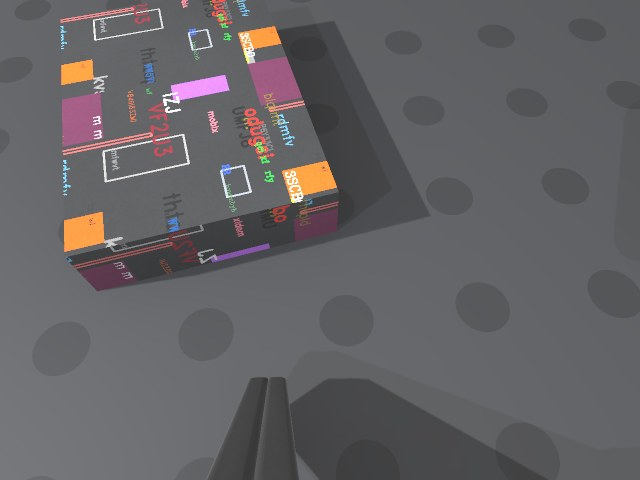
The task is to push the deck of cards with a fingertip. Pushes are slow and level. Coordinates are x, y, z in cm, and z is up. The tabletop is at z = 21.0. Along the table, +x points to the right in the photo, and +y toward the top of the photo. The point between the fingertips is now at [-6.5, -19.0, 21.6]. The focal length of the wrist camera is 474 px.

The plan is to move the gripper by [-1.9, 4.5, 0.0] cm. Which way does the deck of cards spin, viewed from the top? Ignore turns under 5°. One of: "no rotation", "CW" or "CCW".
no rotation

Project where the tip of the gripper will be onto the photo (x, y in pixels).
[201, 211]
